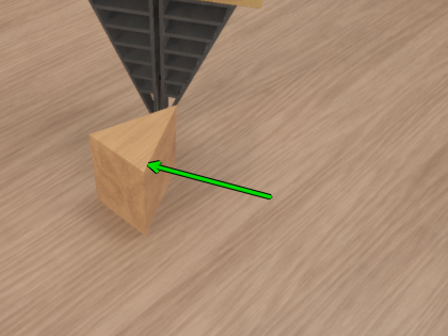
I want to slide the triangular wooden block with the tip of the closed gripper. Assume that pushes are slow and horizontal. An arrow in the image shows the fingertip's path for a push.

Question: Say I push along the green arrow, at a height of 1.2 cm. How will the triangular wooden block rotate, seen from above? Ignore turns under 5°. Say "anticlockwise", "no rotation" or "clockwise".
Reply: anticlockwise
